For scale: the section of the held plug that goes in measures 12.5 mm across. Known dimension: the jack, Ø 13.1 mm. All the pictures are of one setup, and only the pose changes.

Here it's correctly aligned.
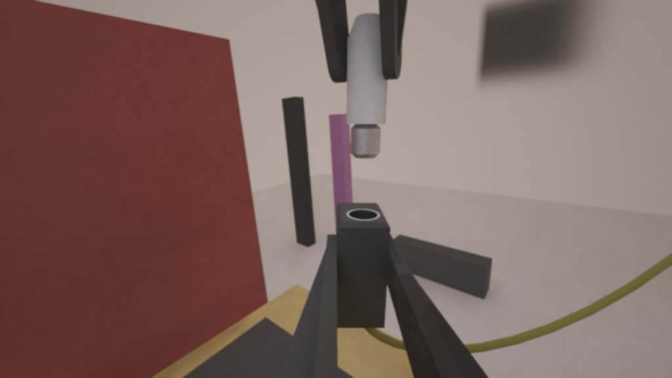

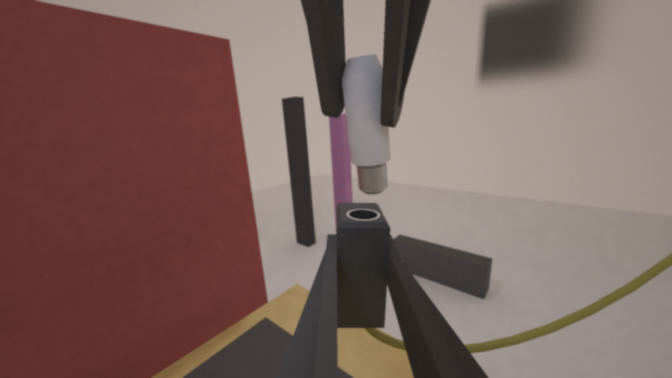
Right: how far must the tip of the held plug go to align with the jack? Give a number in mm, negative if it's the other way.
-4
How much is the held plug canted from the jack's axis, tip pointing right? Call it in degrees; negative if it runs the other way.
7

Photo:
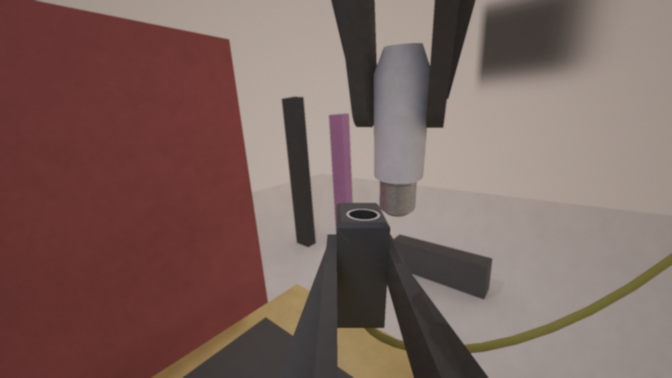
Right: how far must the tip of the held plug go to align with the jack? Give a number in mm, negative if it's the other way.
-13
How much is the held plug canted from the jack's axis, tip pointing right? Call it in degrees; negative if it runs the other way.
2
